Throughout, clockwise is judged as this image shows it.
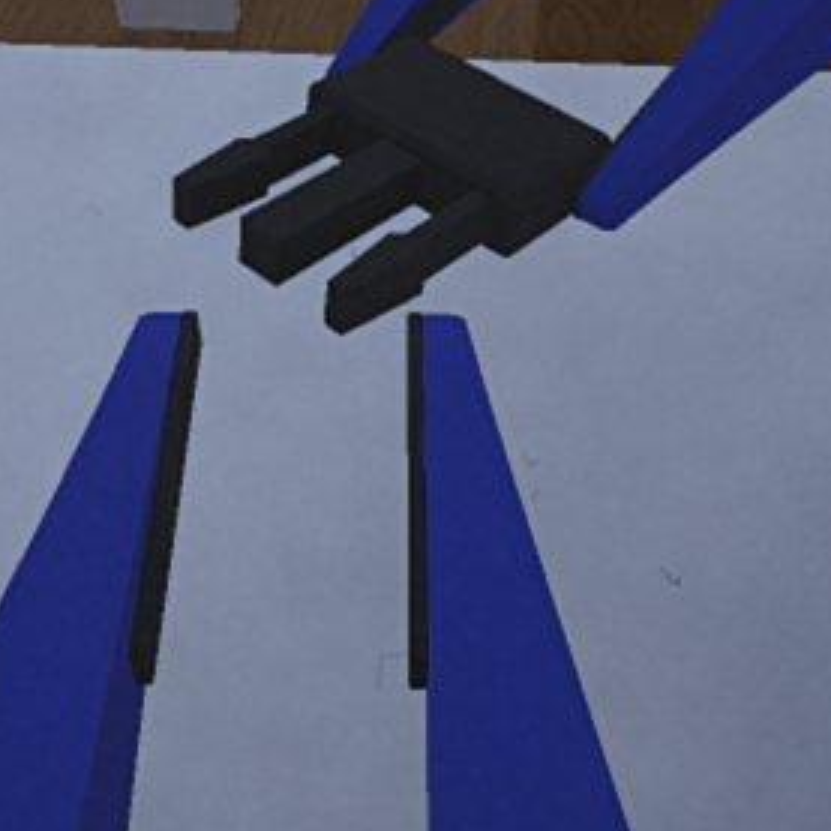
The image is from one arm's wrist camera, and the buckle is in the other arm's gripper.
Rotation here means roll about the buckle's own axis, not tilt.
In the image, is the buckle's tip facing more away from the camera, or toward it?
toward

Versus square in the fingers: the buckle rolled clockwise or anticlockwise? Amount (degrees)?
4 deg clockwise
